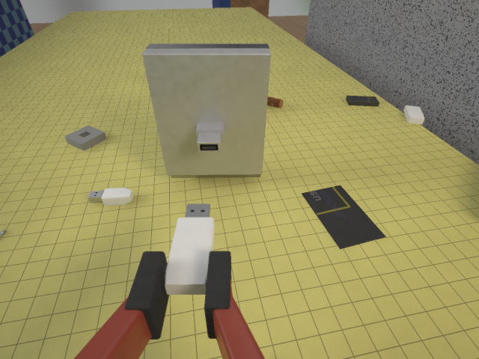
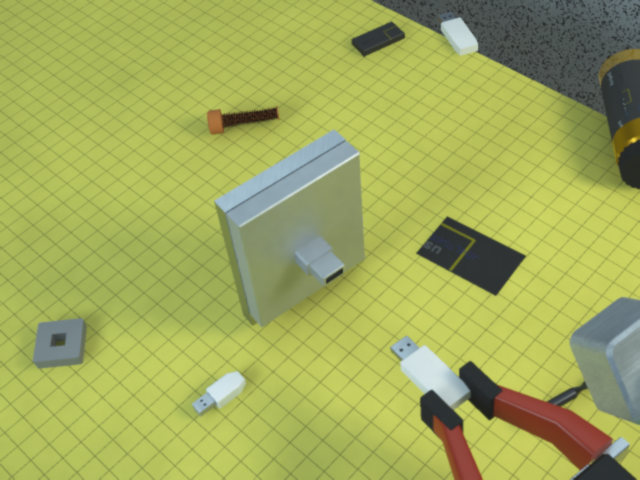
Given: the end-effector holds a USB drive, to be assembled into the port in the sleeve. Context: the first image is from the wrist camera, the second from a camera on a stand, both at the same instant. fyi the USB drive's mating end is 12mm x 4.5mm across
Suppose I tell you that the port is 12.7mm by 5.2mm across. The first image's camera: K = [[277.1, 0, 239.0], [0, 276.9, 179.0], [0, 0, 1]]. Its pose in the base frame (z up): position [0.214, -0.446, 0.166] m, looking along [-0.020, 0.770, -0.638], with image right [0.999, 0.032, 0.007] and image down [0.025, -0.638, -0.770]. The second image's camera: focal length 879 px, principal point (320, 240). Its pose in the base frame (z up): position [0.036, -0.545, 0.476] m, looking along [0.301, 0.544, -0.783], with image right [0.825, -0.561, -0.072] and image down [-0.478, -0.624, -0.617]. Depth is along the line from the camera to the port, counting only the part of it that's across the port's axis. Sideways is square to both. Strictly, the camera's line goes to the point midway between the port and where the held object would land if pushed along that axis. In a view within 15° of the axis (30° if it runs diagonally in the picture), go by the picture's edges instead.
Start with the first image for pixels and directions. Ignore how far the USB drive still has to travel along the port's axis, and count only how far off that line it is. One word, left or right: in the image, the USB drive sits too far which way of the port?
left
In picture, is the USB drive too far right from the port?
No
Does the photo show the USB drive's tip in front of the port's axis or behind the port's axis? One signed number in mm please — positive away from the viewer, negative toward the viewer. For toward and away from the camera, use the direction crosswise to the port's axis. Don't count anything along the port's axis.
-1
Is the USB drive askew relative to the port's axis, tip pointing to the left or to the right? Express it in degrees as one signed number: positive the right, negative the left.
1
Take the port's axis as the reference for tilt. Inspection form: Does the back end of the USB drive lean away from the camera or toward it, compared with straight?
The back end leans 4° toward the camera.
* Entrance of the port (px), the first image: (208, 147)
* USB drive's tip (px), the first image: (199, 206)
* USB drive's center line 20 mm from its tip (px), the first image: (194, 234)
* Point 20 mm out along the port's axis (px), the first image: (206, 164)
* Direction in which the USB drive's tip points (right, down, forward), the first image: [-0.01, -0.59, 0.81]
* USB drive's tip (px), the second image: (398, 343)
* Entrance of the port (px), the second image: (334, 275)
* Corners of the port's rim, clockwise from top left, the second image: (325, 279), (342, 267), (343, 272), (326, 284)
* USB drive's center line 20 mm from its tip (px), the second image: (422, 366)
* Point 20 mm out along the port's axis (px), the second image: (355, 297)
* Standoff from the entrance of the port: 59 mm
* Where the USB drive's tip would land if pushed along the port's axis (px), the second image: (332, 276)
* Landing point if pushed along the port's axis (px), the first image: (206, 146)
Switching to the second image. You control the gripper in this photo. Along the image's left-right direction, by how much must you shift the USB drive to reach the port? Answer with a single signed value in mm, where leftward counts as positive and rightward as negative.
-1 mm
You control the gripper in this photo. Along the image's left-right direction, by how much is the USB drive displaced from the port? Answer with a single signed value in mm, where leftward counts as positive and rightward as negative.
+1 mm
